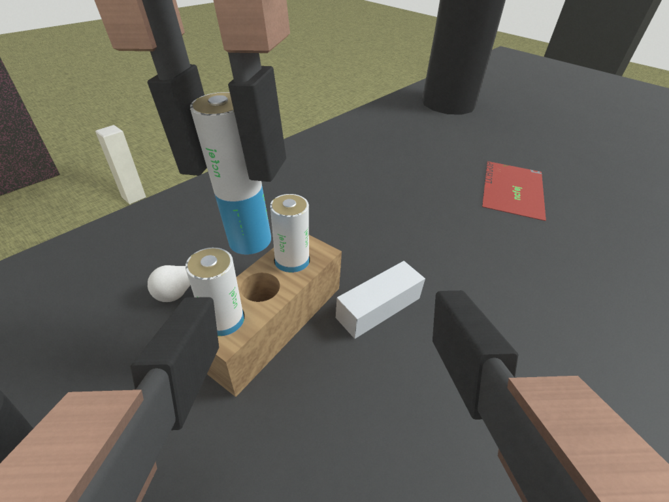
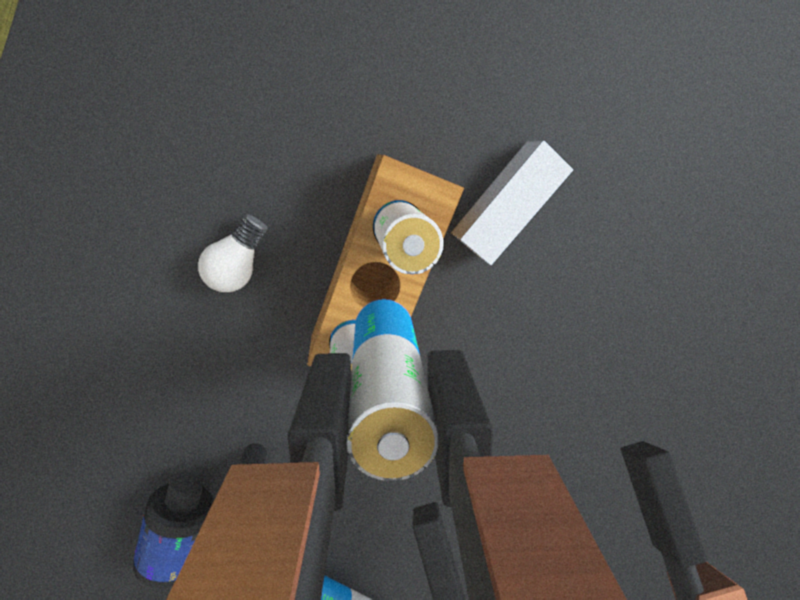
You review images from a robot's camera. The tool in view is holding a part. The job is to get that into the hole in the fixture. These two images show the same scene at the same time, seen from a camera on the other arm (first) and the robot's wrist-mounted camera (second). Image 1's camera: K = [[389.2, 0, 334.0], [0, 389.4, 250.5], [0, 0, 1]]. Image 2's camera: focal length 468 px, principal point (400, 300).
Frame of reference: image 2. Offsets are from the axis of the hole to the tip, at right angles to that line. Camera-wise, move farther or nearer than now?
Nearer
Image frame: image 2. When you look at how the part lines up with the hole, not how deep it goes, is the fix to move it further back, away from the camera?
No
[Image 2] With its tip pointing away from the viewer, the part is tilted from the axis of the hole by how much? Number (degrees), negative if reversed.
-1
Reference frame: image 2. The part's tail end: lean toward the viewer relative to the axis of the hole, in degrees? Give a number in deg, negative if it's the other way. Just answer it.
-1
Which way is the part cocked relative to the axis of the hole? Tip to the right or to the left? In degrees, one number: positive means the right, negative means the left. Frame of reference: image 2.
4
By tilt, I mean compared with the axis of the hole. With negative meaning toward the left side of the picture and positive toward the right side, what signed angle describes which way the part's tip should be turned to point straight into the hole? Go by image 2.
-4°
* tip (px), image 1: (250, 240)
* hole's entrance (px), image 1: (260, 286)
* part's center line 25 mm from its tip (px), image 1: (240, 199)
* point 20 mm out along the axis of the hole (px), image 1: (257, 262)
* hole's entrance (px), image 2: (375, 286)
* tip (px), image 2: (383, 326)
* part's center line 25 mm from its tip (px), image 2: (385, 356)
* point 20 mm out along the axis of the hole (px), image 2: (379, 300)
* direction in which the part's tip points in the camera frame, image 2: [-0.06, -0.33, 0.94]
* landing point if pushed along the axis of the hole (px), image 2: (375, 295)
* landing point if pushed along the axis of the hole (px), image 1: (257, 291)
